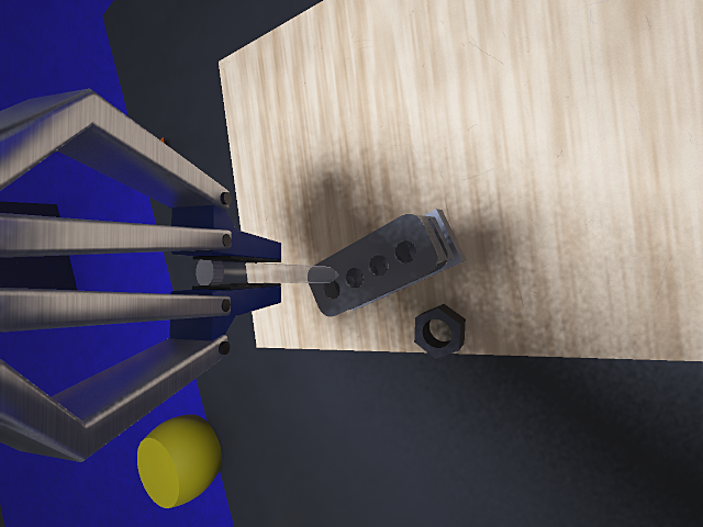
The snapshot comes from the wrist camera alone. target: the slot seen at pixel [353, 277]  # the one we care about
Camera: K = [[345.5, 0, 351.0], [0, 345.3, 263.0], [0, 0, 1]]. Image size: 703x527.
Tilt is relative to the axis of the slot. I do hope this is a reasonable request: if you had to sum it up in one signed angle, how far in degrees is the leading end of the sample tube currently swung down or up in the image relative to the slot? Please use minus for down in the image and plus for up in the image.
-8°
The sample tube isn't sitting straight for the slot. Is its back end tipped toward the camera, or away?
Away
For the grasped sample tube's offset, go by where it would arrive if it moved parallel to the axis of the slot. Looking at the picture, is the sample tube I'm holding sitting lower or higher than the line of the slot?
higher
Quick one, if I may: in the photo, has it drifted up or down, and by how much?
Up, 4 mm
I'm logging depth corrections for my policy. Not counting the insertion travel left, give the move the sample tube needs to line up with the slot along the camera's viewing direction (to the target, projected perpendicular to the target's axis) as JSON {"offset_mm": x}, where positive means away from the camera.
{"offset_mm": -7}
